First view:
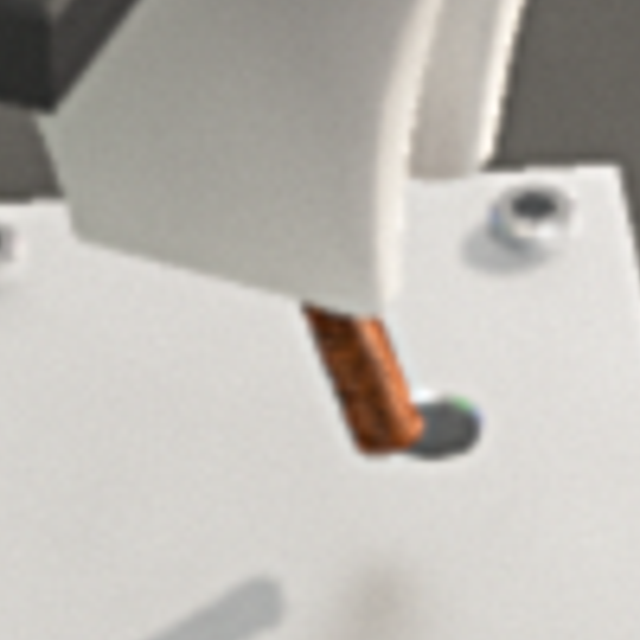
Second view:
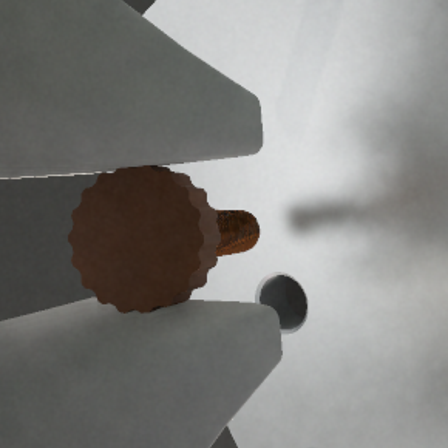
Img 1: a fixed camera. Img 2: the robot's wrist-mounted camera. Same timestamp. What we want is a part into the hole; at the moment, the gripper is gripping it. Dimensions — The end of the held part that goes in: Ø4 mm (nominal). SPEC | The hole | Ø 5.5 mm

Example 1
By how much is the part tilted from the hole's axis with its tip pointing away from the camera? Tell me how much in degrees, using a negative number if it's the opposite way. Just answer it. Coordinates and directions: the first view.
-2
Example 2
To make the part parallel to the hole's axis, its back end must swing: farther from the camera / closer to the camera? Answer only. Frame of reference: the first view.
closer
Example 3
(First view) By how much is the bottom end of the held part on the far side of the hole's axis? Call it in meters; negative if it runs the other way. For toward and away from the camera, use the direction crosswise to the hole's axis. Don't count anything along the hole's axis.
-0.0073
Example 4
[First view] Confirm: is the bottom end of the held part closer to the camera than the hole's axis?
yes
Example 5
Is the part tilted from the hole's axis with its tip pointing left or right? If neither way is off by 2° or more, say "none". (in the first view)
right
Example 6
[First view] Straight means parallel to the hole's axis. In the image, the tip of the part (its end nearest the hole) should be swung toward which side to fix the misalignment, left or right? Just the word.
left
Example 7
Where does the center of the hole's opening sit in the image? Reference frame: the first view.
(432, 425)
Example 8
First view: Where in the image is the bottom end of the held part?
(388, 436)
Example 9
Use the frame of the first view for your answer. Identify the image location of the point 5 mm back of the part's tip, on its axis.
(361, 366)
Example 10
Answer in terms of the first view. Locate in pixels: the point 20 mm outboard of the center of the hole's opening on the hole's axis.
(432, 136)
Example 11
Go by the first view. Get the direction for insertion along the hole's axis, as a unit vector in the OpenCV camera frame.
[0.07, 0.79, 0.61]
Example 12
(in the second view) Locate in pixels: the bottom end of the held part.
(240, 231)
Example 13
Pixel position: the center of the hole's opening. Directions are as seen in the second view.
(281, 303)
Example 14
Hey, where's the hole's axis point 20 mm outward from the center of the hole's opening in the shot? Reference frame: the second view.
(138, 356)
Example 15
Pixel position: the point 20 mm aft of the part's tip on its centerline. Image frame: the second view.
(140, 238)
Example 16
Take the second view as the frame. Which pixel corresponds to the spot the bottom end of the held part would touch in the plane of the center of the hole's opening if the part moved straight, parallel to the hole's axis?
(270, 225)
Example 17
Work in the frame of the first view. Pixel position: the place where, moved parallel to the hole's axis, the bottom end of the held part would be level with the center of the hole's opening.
(389, 507)
